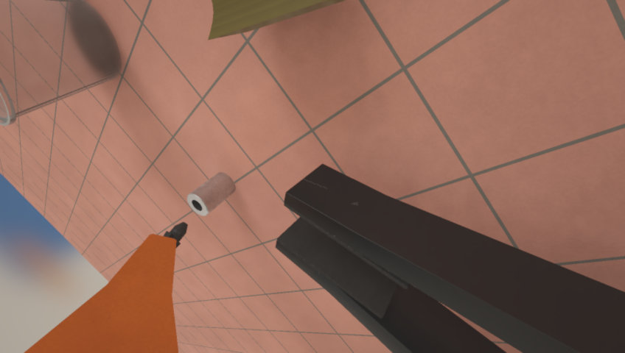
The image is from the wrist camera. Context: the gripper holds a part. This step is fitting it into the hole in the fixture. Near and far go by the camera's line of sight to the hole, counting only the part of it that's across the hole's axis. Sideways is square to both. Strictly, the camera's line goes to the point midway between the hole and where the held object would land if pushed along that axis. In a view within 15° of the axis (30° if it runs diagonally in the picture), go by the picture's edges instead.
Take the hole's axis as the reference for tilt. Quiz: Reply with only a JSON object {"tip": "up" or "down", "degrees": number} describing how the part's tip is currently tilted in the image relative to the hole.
{"tip": "up", "degrees": 12}
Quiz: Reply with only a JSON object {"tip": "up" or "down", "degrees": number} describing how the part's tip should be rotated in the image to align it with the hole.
{"tip": "down", "degrees": 12}
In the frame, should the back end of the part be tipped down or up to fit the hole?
up
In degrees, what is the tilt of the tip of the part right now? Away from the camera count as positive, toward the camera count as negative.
-8°
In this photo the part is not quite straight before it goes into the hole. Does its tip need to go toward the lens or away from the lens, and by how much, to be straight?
Away from the lens, 8°
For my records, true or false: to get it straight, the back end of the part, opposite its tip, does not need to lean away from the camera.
True
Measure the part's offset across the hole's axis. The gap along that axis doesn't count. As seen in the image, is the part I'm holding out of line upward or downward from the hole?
downward
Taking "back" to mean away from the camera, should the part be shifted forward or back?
back
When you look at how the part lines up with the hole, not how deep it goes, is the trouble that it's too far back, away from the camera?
No
